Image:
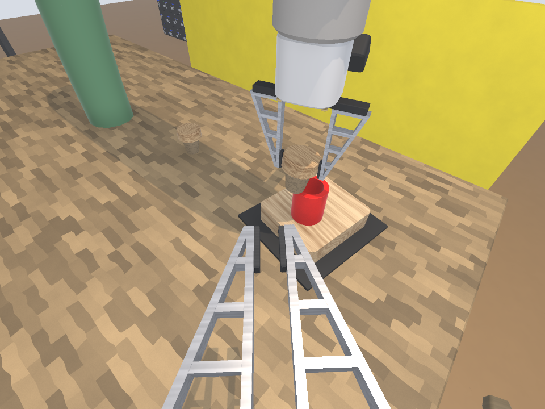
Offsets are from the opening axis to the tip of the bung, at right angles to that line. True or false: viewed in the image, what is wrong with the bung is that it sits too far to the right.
False
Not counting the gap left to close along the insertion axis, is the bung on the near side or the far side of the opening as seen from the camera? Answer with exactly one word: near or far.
near
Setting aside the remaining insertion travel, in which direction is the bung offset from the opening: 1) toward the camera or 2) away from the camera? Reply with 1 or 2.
1
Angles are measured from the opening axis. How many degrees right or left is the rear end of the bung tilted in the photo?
5° right.
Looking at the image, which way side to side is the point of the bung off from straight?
Left
